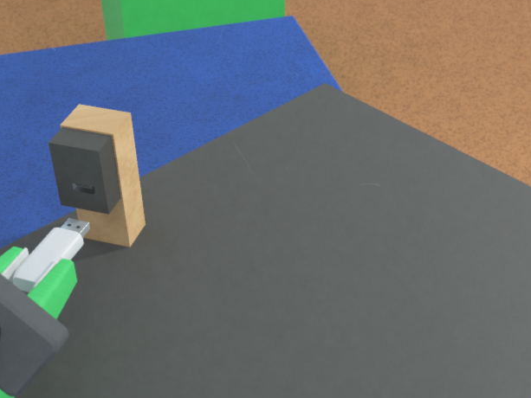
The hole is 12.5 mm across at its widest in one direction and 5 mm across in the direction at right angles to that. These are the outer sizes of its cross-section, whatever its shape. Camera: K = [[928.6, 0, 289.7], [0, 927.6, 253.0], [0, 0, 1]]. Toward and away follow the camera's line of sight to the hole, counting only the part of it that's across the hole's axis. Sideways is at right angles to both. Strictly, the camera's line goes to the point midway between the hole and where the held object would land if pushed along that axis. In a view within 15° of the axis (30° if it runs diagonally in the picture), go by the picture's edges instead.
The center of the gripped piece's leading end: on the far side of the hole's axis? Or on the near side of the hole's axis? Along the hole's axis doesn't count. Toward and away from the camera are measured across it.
Far side
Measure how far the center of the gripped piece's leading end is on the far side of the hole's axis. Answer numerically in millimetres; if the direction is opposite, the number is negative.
+12.9
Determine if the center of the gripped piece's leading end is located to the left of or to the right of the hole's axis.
Right
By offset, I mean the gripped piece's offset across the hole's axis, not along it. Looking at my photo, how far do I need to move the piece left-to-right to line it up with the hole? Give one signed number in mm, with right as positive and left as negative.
-9.2 mm
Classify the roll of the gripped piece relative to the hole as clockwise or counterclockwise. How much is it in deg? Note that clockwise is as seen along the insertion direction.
0°
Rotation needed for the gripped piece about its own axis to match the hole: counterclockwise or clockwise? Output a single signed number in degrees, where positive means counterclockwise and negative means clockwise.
0
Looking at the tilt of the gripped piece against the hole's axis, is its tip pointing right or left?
Right
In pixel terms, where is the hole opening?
[83, 188]
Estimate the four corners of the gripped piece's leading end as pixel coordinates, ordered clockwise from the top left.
[69, 217], [89, 222], [90, 229], [70, 224]
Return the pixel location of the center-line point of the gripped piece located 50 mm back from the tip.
[29, 281]
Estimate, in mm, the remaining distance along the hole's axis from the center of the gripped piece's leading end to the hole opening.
9.6 mm
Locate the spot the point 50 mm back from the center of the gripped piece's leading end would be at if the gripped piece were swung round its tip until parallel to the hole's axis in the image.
[33, 284]
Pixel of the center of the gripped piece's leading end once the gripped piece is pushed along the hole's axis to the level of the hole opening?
[87, 212]
